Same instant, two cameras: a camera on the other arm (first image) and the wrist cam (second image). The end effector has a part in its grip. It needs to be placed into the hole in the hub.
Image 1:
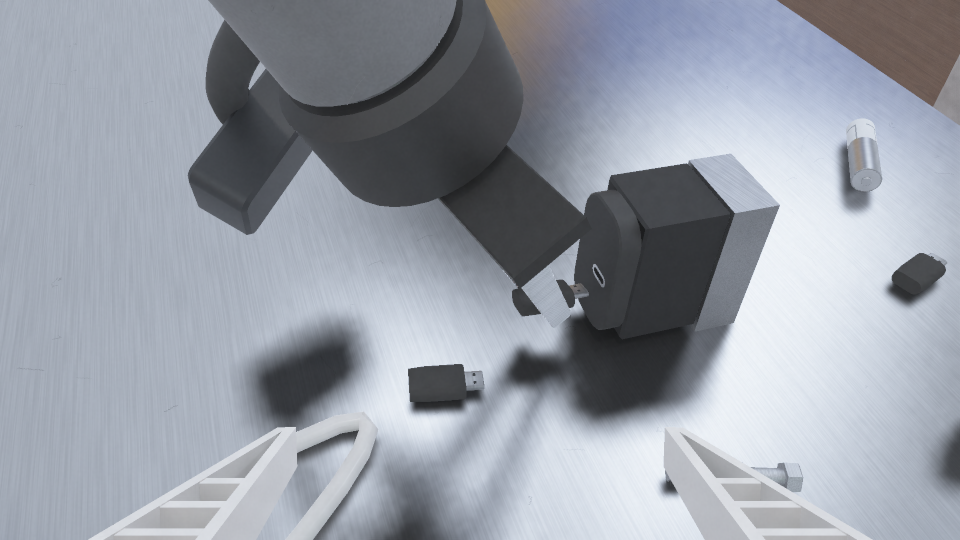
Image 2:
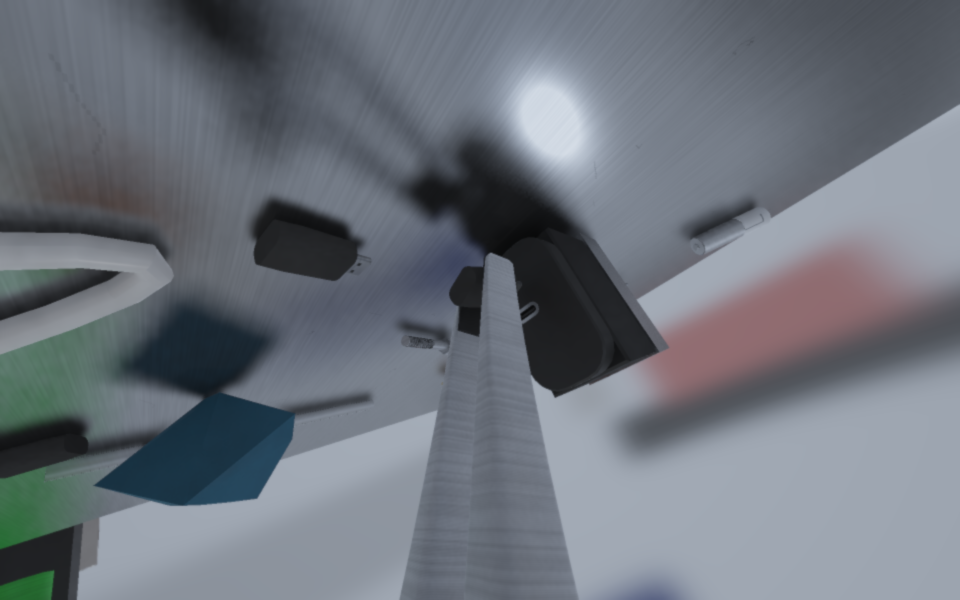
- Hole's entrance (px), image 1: (598, 275)
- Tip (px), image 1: (584, 289)
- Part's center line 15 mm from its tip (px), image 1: (548, 296)
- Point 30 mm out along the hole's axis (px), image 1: (524, 289)
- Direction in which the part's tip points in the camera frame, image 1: [0.95, -0.18, 0.24]
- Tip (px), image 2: (515, 290)
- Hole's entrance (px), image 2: (527, 312)
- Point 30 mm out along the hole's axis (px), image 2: (471, 313)
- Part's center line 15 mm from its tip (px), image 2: (488, 288)
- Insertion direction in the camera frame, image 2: [0.67, 0.03, 0.74]
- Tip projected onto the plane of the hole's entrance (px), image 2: (520, 291)
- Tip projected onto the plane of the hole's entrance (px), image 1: (593, 287)

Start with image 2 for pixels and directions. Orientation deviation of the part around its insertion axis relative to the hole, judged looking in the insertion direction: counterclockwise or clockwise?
counterclockwise

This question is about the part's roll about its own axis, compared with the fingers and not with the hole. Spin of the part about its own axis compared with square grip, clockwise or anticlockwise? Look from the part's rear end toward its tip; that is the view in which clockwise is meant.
Anticlockwise

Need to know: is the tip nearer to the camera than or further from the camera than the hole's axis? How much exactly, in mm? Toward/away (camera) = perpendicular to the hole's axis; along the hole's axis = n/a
3 mm further

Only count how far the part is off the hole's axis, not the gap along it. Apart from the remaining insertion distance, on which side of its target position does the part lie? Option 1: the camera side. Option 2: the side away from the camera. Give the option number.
2

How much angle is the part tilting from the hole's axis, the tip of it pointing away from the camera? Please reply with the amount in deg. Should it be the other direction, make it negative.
0

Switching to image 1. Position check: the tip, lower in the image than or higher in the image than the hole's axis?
Lower

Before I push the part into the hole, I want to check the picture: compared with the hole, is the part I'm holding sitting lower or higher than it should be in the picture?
lower
